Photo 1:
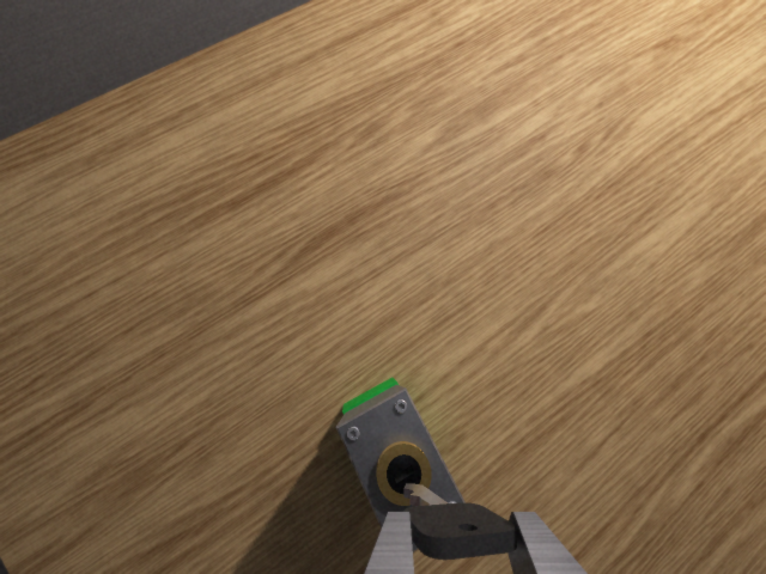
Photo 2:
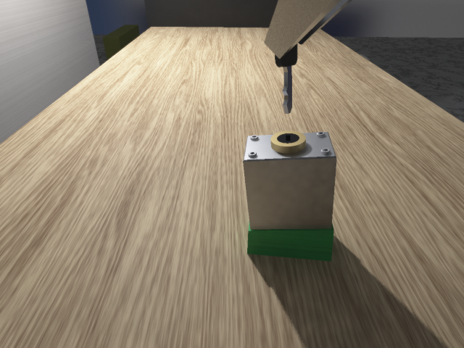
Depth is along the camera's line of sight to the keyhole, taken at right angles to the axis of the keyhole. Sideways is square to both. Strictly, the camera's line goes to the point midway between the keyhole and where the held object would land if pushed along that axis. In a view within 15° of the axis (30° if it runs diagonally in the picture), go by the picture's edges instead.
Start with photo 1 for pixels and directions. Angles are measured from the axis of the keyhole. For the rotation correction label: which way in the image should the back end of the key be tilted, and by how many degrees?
Left, 11°
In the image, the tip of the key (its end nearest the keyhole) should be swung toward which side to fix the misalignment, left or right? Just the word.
right
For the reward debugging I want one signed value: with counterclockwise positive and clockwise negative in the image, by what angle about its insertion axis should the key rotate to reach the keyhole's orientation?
28°
